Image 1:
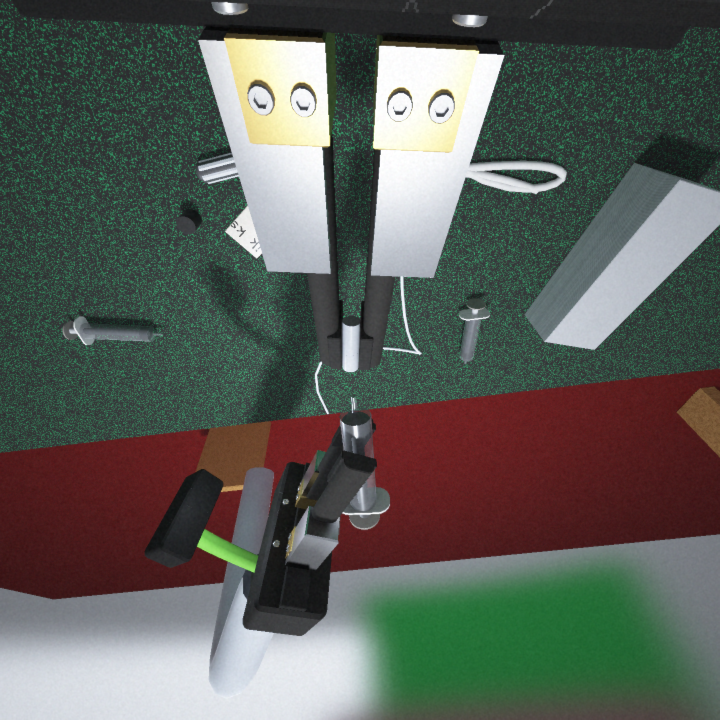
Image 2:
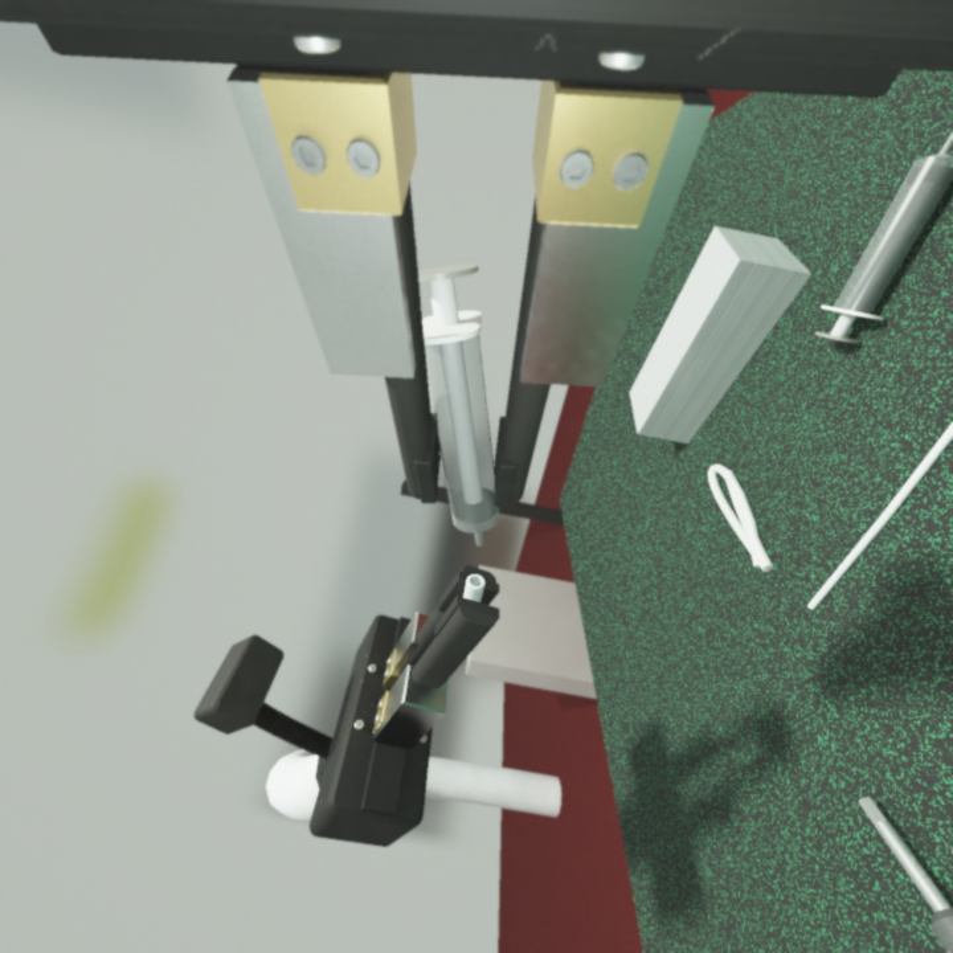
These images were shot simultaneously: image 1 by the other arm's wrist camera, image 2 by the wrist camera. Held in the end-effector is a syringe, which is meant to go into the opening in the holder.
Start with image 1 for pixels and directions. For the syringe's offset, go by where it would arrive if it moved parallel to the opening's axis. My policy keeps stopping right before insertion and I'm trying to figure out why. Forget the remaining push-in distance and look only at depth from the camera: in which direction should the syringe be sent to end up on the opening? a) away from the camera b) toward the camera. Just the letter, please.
a
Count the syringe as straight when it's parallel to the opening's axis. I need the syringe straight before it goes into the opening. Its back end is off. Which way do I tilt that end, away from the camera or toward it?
Away from the camera.
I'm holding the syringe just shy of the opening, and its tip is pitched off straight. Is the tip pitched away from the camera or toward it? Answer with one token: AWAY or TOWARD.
AWAY
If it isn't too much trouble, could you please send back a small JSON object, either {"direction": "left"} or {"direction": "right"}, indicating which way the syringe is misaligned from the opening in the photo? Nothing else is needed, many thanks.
{"direction": "right"}
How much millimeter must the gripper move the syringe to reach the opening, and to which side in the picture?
2.2 mm to the left
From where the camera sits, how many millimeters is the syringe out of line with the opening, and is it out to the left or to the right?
2.2 mm, to the right
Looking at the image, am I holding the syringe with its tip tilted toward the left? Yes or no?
Yes
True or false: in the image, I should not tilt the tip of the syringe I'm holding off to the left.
True
